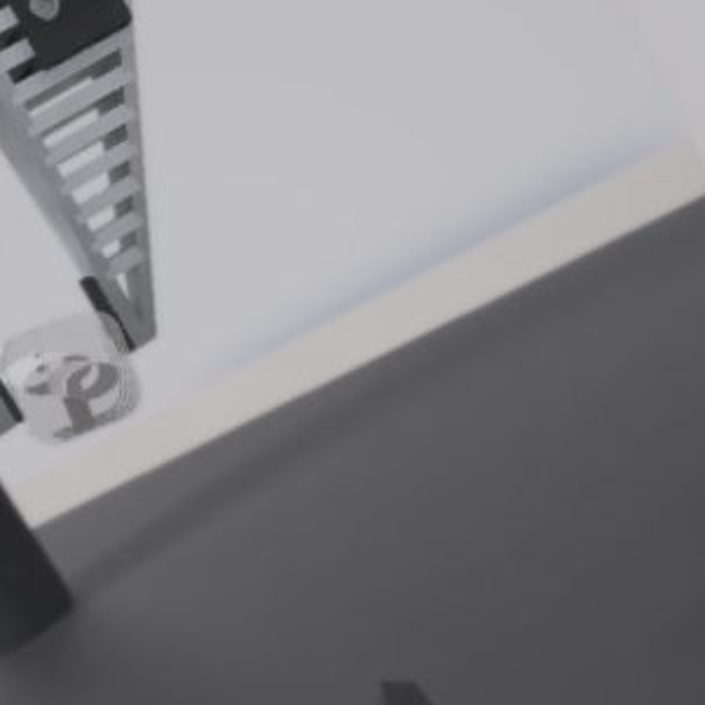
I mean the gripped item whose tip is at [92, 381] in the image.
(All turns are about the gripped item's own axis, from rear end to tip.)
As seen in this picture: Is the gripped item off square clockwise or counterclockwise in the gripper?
Clockwise
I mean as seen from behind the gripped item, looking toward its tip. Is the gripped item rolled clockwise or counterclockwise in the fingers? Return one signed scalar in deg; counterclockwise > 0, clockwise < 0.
11
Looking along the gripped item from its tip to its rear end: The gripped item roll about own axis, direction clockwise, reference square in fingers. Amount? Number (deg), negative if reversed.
11
